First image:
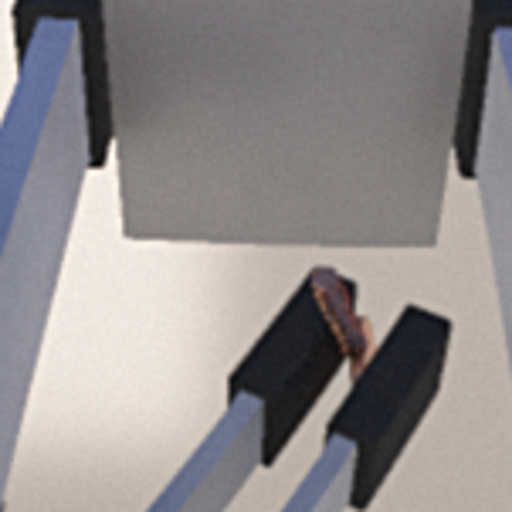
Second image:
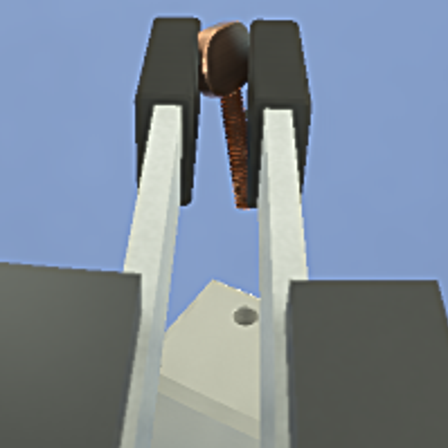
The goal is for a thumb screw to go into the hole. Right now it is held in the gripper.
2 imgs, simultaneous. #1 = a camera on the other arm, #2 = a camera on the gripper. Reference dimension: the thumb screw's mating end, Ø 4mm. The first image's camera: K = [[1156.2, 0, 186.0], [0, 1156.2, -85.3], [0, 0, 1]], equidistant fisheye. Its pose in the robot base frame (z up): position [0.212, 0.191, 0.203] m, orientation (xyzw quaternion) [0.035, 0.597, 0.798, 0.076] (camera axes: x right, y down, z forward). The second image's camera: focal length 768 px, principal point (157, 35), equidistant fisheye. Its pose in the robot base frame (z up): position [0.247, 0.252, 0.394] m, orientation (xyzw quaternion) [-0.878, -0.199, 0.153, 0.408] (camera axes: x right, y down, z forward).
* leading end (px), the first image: (324, 277)
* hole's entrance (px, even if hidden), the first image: (326, 125)
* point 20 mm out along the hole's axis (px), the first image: (319, 238)
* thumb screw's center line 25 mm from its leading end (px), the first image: (363, 362)
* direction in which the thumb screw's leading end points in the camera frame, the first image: [-0.32, -0.75, -0.57]
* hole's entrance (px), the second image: (245, 315)
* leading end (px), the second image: (247, 205)
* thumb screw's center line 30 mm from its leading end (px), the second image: (220, 29)
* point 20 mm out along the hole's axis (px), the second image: (252, 236)
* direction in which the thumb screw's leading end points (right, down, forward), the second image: [0.17, 0.97, 0.16]
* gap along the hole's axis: 26.9 mm
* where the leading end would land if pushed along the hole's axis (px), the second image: (238, 315)
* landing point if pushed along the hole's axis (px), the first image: (335, 129)
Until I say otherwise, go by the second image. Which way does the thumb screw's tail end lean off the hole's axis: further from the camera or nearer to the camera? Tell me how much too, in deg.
further, 15°
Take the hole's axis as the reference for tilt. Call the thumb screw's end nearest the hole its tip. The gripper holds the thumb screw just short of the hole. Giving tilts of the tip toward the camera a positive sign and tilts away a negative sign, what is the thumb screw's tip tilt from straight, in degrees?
+15°
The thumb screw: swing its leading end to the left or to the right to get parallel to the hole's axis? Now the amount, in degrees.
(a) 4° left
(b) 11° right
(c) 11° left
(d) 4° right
c
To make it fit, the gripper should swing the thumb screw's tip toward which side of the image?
Left
